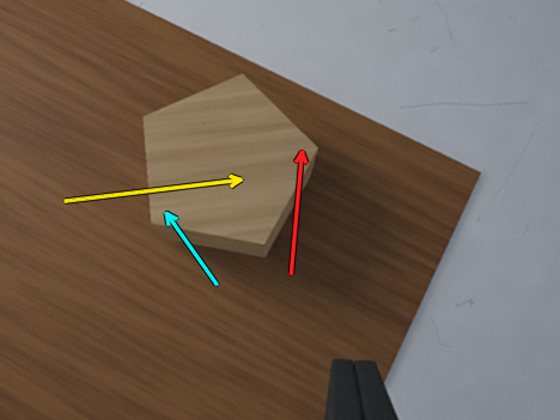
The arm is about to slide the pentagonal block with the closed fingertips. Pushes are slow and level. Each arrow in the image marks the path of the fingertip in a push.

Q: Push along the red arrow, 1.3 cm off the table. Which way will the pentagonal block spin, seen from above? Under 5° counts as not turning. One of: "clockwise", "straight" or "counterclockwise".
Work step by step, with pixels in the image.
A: The push goes from [291, 273] to [302, 152].
In the image, it goes mostly up.
The center of mass is at [228, 174].
The push's line passes right of the center of mass.
Pushing up, right of the center of mass, turns it counterclockwise.
Answer: counterclockwise
